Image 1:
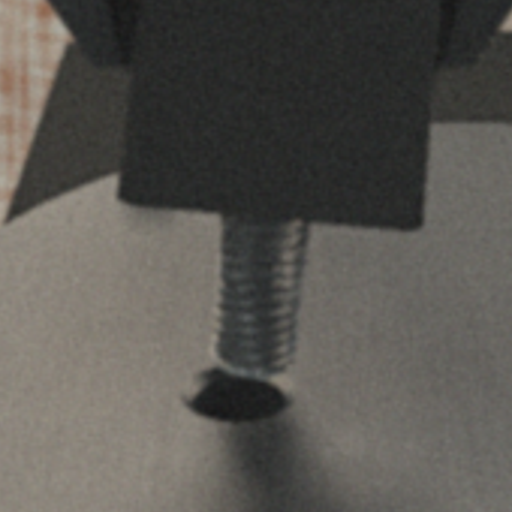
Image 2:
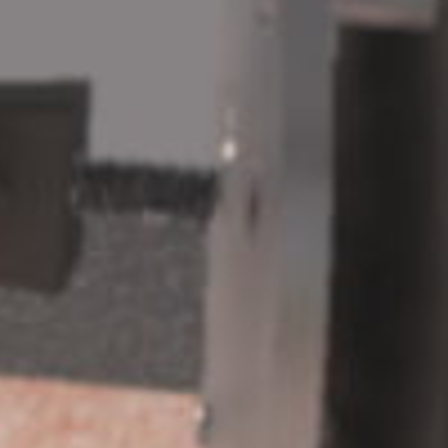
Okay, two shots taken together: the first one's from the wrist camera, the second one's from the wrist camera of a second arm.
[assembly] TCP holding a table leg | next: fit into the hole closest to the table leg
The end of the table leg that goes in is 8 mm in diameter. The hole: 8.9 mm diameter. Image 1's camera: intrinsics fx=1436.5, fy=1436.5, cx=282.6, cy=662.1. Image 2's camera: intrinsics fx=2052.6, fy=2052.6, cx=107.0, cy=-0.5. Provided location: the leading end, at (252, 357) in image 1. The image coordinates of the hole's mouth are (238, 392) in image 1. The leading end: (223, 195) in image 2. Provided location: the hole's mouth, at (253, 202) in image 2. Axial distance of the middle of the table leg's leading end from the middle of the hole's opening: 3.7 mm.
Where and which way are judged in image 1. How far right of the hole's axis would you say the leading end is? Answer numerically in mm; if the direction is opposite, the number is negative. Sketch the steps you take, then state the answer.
Leading end at (252, 357), hole at (238, 392)
Gap along the axis ≈ 3.7 mm
Pushed straight in, it lands at (254, 393)
Its miss has a component of 15.4 px right
Scale that way ≈ 10.78 px/mm
Offset = 15.4 / 10.78 = 1.4 mm
Answer: +1.4
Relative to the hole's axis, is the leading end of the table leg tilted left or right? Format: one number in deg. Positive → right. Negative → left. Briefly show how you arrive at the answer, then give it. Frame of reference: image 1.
Leading end at (252, 357)
20 mm back along its center line: (273, 140)
If it were straight, that would be at (243, 139)
The difference has a component of 29.6 px right
At about 12.2 px/mm, that's 29.6 / 12.2 = 2.4 mm
Its rear end leans asin(2.4 / 20) = 7° that way, so its leading end points left
Answer: -7
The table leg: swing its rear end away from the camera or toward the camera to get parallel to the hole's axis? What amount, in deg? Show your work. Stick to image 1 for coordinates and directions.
If it were straight, the table leg would be seen about 61° from end-on
It's seen about 61° from end-on
Its rear end leans 61 - 61 = 0°
Answer: 0°
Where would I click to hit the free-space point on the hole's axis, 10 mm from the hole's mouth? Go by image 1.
(233, 292)
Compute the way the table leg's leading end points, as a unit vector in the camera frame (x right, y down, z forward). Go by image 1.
[-0.10, 0.75, 0.65]
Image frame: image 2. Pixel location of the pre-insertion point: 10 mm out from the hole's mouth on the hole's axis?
(172, 198)
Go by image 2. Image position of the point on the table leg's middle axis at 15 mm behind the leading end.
(103, 186)
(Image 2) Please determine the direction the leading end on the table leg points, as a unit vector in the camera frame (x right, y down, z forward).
[0.99, 0.07, -0.11]
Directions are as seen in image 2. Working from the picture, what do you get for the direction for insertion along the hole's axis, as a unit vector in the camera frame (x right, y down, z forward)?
[1.00, 0.05, 0.01]
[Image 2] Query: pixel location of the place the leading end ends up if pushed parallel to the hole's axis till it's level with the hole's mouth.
(252, 197)
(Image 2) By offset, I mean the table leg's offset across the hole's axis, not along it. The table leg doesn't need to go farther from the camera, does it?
No, it doesn't.
